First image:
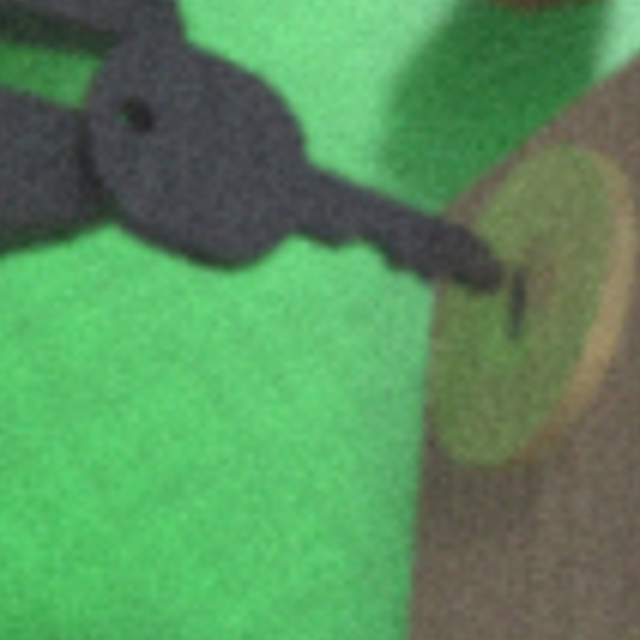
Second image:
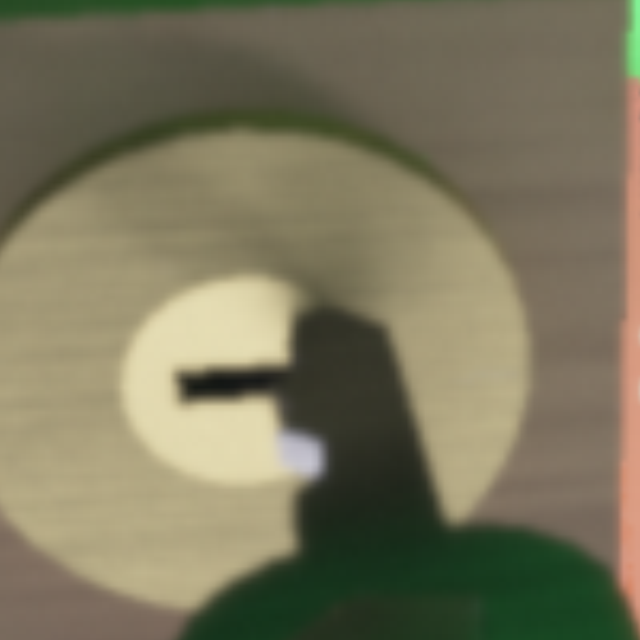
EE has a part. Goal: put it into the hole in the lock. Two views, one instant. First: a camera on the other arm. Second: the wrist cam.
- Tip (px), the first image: (498, 282)
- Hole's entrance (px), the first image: (518, 304)
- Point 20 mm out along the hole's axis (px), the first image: (333, 239)
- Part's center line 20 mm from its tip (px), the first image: (317, 205)
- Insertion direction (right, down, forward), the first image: [0.85, 0.28, 0.45]
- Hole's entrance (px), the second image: (245, 382)
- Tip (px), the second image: (314, 325)
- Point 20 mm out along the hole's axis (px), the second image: (263, 604)
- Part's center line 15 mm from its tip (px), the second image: (355, 479)
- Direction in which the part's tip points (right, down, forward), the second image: [-0.19, -0.45, 0.87]
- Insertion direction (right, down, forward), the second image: [-0.12, -0.46, 0.88]
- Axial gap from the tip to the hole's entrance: 0.2 mm
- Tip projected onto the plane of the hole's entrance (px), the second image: (314, 323)
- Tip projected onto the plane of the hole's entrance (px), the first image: (500, 283)
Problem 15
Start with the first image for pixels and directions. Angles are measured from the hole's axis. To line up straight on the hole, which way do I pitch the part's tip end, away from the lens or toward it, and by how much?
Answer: Away from the lens, 3°
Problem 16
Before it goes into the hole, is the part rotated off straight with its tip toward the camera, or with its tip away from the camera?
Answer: It's rotated with its tip toward the camera.
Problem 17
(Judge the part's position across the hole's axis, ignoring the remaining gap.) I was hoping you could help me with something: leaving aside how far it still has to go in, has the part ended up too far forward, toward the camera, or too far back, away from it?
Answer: back
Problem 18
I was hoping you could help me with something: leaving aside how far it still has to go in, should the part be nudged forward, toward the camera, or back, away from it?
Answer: forward
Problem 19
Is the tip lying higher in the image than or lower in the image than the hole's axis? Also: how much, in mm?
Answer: 1.4 mm higher
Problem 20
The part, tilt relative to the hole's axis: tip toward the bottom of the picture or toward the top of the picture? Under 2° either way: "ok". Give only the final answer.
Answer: Down
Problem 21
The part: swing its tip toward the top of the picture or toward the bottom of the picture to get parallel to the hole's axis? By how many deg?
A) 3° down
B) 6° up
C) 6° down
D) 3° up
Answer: D
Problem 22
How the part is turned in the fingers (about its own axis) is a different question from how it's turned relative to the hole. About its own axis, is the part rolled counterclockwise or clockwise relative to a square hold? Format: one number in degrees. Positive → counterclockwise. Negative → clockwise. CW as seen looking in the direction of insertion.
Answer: 6
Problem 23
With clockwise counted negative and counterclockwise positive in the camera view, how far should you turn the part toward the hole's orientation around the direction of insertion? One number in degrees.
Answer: -5°
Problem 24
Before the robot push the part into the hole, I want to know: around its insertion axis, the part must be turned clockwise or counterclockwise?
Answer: Clockwise
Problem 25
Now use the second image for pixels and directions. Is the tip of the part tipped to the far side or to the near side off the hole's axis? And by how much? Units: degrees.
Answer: 0°
